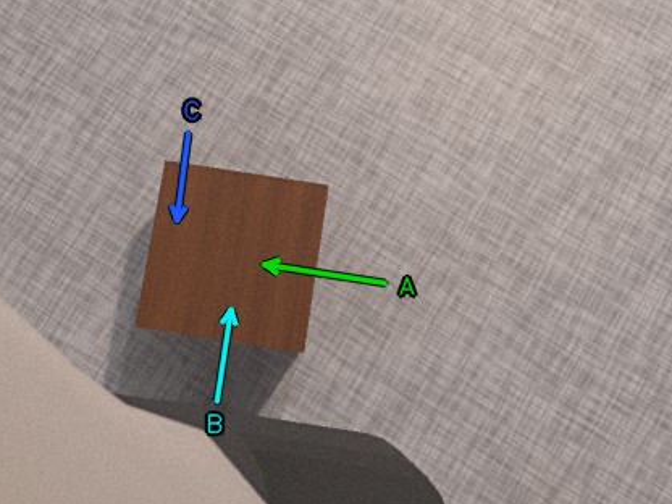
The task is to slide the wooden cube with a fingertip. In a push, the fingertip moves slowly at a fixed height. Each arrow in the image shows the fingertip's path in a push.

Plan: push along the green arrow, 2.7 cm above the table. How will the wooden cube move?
It slides along with almost no turn.
